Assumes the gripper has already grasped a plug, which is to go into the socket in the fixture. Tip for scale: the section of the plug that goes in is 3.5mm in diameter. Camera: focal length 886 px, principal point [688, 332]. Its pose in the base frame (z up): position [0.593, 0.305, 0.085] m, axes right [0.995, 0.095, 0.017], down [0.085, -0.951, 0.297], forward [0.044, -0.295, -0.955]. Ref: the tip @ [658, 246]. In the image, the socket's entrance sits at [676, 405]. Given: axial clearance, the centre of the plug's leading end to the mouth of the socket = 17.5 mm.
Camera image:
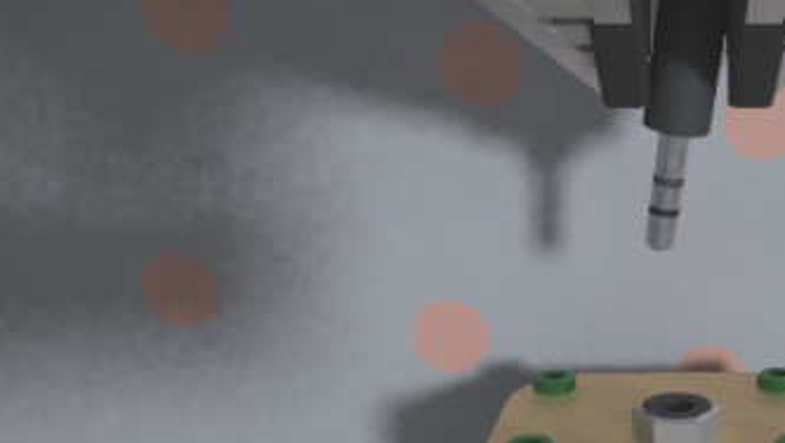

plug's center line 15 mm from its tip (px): [677, 118]
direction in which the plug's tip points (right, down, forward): [-0.15, 0.89, 0.44]
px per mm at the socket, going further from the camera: 3.2
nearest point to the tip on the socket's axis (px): [675, 257]
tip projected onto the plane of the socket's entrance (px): [660, 387]
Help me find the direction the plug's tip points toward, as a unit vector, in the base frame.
[-0.05, -0.99, -0.16]
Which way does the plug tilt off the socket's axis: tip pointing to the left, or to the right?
left
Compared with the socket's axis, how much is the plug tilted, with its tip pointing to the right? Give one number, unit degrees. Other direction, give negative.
-8.5
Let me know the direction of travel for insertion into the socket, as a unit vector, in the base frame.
[0.10, -1.00, 0.00]
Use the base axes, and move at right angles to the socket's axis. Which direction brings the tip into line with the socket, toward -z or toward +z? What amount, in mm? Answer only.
+z, 5.8 mm
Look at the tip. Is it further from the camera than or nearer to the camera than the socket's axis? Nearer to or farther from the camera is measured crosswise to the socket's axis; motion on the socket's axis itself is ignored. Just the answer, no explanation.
further
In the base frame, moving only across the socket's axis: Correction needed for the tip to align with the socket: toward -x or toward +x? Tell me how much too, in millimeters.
+x, 1.9 mm
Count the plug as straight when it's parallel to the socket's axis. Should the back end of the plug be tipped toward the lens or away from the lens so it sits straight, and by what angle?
Away from the lens, 9.1°
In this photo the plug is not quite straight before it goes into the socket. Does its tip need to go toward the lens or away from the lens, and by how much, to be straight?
Toward the lens, 9.1°
